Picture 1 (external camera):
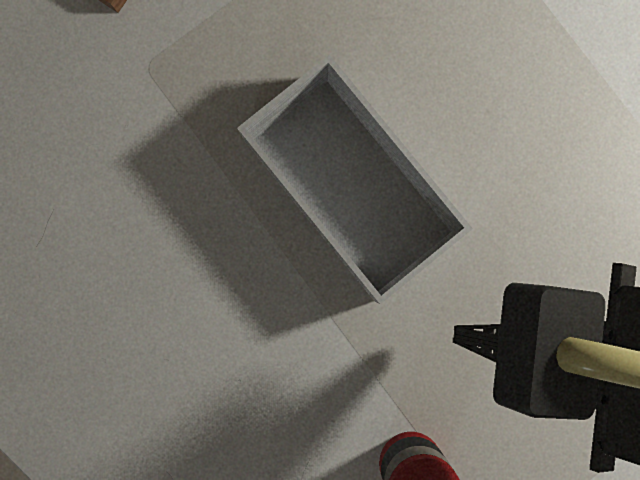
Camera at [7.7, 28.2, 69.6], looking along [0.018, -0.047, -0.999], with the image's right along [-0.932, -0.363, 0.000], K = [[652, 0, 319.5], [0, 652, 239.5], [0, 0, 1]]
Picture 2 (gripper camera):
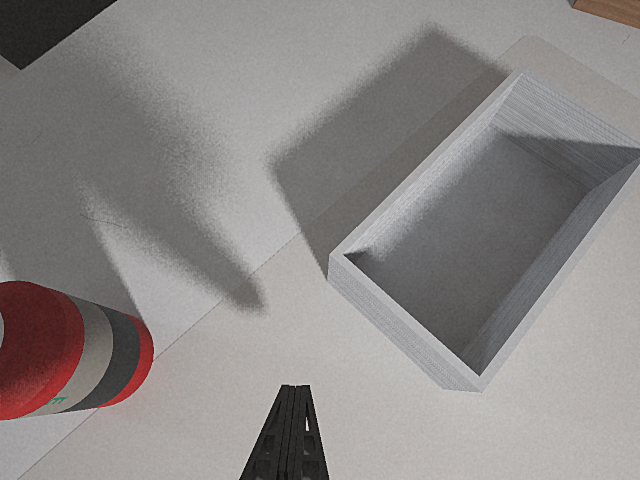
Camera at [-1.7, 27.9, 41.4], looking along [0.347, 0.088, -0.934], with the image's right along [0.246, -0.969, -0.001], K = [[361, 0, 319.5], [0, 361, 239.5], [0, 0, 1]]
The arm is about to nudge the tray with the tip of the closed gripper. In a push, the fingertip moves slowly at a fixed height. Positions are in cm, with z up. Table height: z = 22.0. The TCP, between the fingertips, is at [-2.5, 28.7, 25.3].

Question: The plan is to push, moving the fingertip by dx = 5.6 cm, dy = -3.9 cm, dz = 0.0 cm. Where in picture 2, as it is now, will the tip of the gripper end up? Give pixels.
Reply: [412, 286]

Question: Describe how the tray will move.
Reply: It slides along with almost no turn.

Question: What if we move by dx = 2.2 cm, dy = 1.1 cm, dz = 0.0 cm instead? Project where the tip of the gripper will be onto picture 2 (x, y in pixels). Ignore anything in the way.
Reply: [285, 333]

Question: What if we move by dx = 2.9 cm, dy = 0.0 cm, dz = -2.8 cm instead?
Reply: [314, 332]

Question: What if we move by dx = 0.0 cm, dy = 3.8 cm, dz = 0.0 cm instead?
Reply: [209, 369]

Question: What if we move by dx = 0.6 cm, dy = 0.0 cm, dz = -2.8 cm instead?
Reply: [302, 377]
